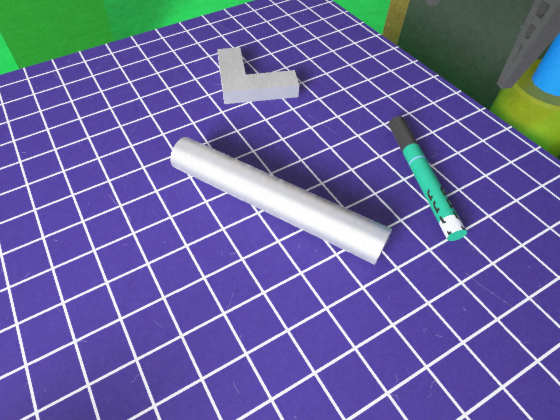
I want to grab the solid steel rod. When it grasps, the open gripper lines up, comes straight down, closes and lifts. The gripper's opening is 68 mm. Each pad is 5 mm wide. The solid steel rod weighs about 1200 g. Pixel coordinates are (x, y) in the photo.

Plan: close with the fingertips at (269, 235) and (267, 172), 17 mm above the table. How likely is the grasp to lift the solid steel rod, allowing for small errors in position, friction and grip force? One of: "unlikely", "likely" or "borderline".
borderline
